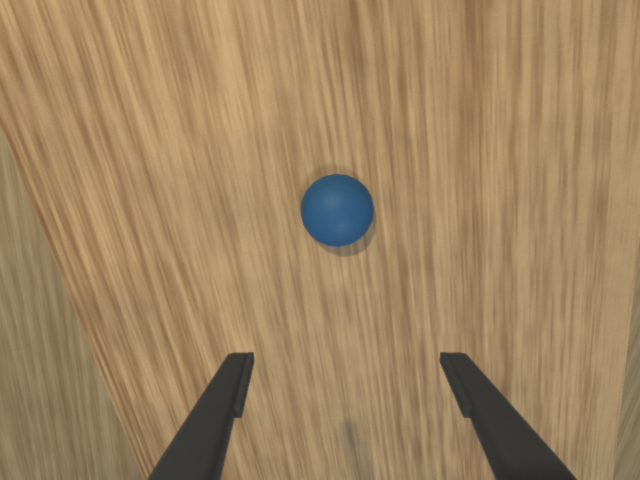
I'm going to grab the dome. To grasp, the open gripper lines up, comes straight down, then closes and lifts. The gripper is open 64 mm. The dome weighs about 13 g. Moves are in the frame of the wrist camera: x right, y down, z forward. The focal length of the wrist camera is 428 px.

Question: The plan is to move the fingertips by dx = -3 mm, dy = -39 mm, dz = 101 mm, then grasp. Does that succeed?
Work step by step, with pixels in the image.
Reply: Open fingertips: (276, 242) and (386, 242)
Their height above the table: 10 mm
Way in: clear.
The fingers overlap it by 6 mm from their tips.
They meet a corner or a slope.
That's too steep for friction to hold.
Answer: No.

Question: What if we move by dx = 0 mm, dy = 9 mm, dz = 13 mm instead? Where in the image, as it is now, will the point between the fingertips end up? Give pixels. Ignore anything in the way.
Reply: (344, 371)

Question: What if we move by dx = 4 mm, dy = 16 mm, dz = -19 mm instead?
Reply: (363, 426)

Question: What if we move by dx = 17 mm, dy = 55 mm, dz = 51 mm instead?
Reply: (377, 445)

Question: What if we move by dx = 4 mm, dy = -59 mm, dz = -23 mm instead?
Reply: (365, 174)

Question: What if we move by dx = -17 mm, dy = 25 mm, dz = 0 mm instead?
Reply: (297, 428)

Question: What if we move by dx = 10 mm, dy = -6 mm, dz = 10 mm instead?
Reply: (373, 331)

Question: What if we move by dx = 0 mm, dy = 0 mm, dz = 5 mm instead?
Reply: (346, 352)
